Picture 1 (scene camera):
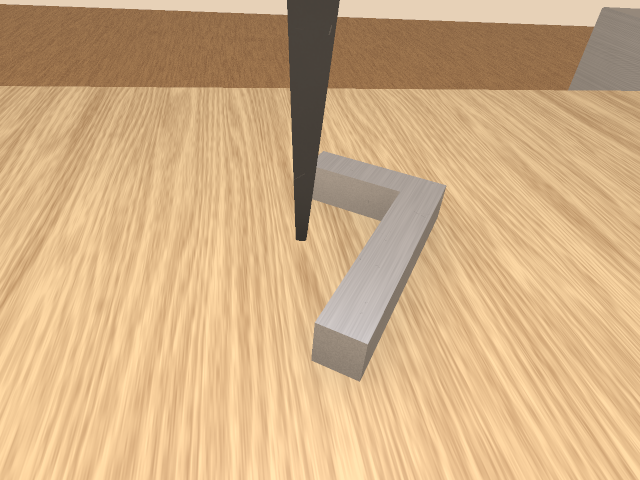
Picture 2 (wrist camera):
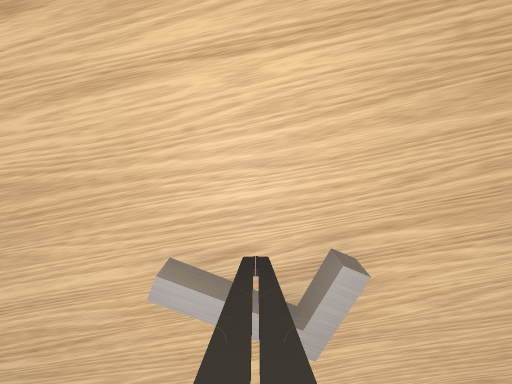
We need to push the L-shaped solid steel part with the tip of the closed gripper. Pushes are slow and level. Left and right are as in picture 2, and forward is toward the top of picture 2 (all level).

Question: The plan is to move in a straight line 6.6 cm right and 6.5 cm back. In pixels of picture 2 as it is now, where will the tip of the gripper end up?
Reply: [346, 338]

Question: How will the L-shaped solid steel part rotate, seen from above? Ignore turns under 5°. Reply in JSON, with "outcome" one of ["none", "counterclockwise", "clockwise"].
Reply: {"outcome": "clockwise"}

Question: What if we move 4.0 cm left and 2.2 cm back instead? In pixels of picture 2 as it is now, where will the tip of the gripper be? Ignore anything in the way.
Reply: [197, 288]

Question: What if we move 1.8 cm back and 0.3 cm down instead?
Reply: [255, 279]
